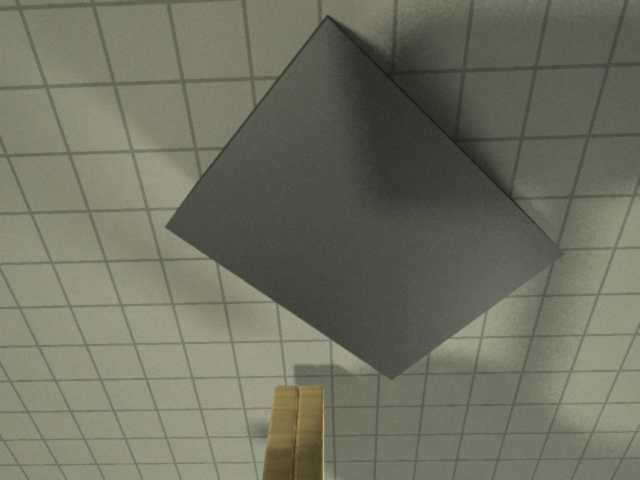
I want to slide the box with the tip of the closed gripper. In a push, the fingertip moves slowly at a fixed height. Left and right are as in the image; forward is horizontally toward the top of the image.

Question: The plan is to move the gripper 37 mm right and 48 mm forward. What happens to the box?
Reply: It slides, and turns counterclockwise by about 35° (seen from above).
